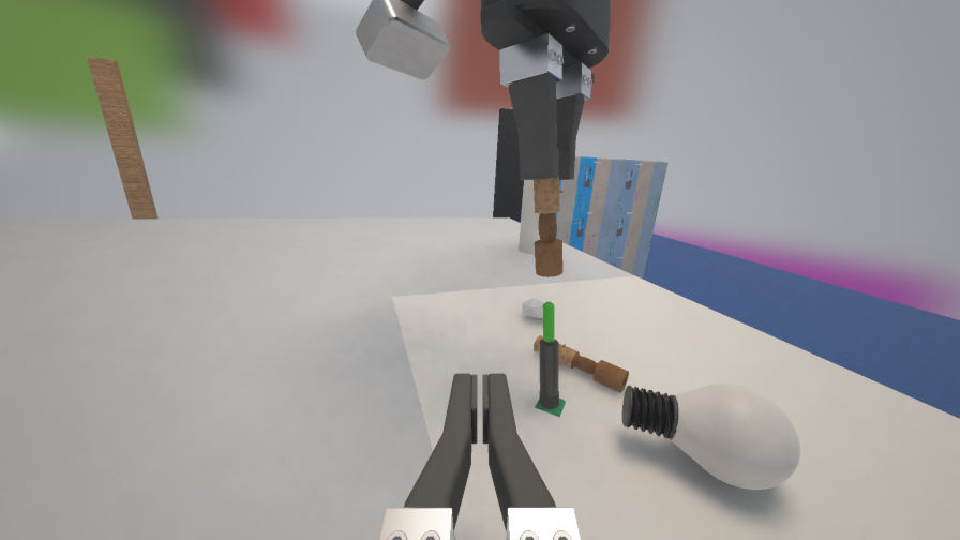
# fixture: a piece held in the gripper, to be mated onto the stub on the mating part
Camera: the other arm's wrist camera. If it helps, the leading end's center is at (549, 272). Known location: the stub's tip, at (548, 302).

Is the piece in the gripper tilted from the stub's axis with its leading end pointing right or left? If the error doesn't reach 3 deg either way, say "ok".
ok

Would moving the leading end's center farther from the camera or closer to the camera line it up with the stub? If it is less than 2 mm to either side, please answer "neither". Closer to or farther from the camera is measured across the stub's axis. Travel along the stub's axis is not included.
closer

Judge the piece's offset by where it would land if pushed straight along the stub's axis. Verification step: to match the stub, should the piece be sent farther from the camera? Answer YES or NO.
NO
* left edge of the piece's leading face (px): (535, 273)
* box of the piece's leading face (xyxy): [535, 268, 562, 277]
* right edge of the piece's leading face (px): (562, 272)
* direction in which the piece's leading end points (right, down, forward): [0.10, 0.94, 0.31]
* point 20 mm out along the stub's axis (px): (548, 274)

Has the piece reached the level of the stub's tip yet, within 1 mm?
no
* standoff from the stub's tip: 18.8 mm
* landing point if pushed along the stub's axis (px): (549, 298)
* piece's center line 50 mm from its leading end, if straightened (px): (548, 197)
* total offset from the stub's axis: 7.6 mm
